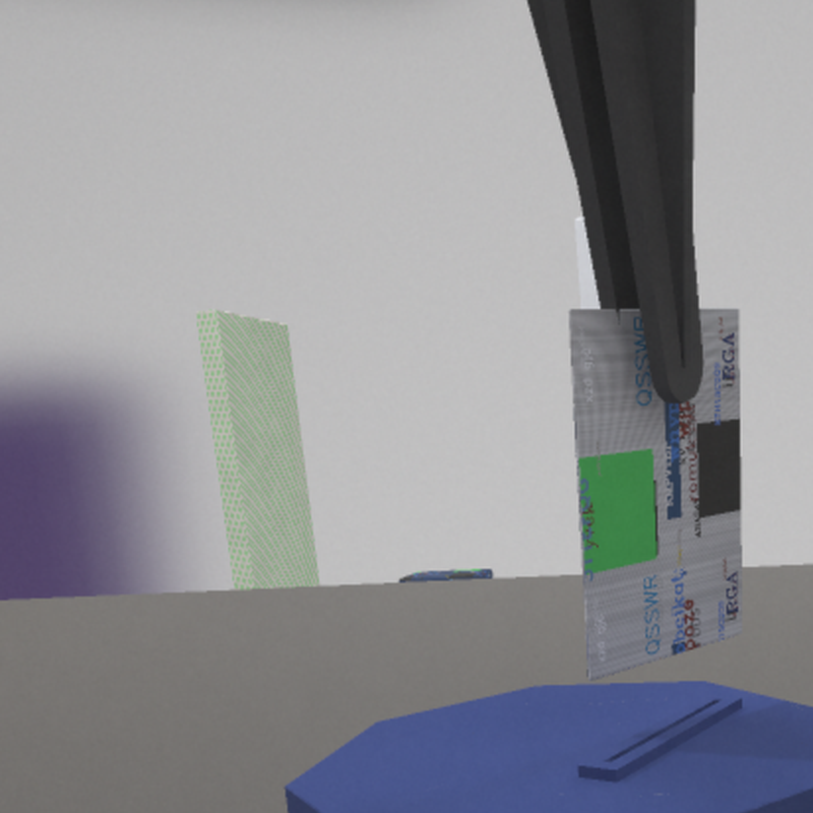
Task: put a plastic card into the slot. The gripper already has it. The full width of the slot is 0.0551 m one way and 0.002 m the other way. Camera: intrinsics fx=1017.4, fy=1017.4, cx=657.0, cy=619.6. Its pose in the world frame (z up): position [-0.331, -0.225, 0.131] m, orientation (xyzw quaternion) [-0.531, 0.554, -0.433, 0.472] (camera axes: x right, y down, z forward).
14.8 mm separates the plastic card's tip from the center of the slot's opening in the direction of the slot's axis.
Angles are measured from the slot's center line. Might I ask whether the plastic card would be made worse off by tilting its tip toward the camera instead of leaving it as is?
No
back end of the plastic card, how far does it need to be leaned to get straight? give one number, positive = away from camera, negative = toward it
+5°
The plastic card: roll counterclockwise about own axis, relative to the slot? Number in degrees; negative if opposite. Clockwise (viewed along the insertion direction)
-17
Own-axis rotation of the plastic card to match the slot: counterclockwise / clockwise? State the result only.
counterclockwise
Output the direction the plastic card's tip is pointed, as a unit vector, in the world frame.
[0.09, 0.03, -1.00]
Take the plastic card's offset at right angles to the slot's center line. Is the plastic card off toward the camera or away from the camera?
away from the camera
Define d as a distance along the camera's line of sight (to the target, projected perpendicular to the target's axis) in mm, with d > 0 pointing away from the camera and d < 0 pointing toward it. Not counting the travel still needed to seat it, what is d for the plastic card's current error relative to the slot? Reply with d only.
15.5
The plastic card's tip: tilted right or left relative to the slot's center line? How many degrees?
2 degrees left
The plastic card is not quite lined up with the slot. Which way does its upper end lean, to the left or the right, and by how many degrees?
To the right, 2°
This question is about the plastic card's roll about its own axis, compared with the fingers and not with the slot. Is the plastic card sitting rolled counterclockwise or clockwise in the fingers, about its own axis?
clockwise
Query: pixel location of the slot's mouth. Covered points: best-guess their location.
(667, 728)
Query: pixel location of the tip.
(670, 655)
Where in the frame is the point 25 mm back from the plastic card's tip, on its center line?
(667, 561)
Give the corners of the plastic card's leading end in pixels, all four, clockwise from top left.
(592, 679), (736, 634), (739, 634), (595, 679)
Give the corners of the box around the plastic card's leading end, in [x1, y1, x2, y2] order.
[592, 634, 739, 679]
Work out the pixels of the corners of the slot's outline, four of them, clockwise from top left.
(603, 761), (714, 700), (721, 700), (611, 761)
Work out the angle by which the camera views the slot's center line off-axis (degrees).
74
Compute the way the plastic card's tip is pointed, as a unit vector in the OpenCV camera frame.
[0.03, 0.96, 0.27]
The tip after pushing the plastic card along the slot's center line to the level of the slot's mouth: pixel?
(673, 710)
